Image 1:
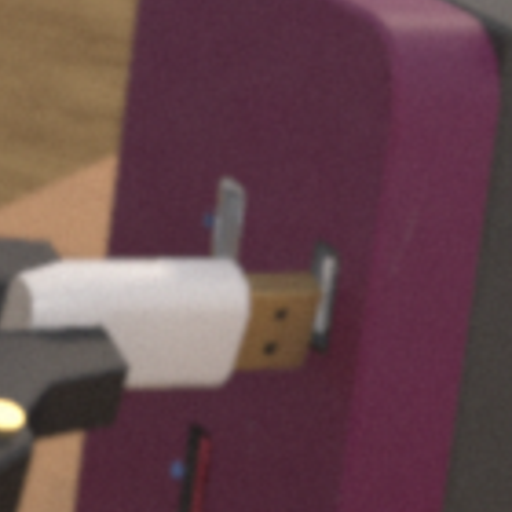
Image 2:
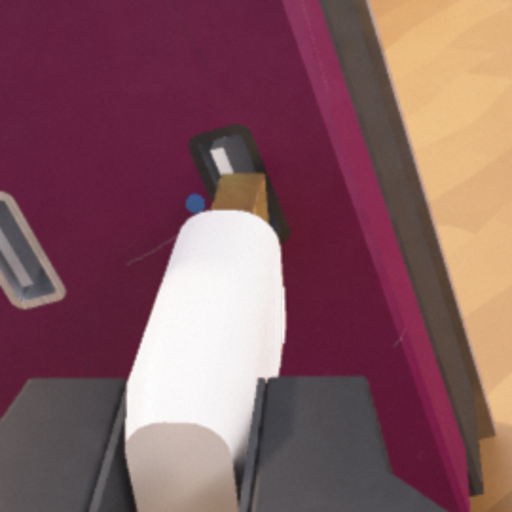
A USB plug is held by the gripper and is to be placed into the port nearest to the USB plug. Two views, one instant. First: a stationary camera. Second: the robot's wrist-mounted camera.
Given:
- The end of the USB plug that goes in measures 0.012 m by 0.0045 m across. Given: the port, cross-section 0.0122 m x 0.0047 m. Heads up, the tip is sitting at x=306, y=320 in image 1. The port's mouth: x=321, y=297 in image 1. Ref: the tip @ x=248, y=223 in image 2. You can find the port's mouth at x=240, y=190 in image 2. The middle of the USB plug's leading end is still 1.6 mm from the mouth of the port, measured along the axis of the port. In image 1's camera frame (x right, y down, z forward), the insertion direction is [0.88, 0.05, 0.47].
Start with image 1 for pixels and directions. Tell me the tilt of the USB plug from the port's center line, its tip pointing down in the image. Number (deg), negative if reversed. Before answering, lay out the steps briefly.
Tip at x=306, y=320
30 mm back along its center line: x=99, y=325
If it were straight, that would be at x=100, y=329
The difference has a component of 3.7 px up in the image
At about 8.06 px/mm, that's 3.7 / 8.06 = 0.5 mm
Its tail end leans asin(0.5 / 30) = 1° that way, so its tip points down in the image
Final answer: 1
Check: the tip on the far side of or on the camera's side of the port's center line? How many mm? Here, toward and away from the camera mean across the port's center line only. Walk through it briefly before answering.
Image 1: tip at x=306, y=320, port at x=321, y=297
Image 2: tip at x=248, y=223, port at x=240, y=190
Let g be the gap along the axis, d the offset away from image 1's camera, and s the offset downward in image 1
s ≈ 2.9 mm
In image 1 it looks 2.0 mm out along the axis: 0.87 g + 0.5 d = 2.0
In image 2 it looks 1.5 mm across the axis (right is positive): -0.59 d + 0.8 s = 1.5
Solving: g = 1.5 mm, d = 1.4 mm
Final answer: far side, 1.4 mm
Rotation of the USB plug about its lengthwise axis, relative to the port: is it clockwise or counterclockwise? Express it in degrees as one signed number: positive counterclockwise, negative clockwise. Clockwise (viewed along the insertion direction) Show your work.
Across its tip, its midline runs from x=294, y=357 to x=318, y=281
Matched to the port, that would run from x=300, y=363 to x=313, y=275
So it's rolled about 16° clockwise
Final answer: -16
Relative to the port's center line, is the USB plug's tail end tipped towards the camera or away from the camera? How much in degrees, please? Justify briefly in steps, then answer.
If it were straight, the USB plug would be seen about 61° from end-on
It's seen about 61° from end-on
Its tail end leans 61 - 61 = 0°
Final answer: 0°
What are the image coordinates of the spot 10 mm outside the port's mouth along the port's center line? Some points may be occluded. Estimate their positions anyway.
x=254, y=299
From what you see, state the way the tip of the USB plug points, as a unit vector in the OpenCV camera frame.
[0.88, 0.07, 0.47]
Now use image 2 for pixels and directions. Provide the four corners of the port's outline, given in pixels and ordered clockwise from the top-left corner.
x=197, y=144, x=240, y=132, x=281, y=233, x=241, y=244
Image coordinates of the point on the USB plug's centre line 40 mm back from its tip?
x=188, y=473
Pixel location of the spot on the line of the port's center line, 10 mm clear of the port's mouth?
x=229, y=238
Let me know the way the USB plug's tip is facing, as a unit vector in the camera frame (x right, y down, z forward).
[0.01, -0.63, 0.78]
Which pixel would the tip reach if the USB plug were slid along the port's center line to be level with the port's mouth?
x=249, y=216
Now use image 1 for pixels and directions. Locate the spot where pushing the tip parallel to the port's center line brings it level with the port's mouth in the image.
x=317, y=319
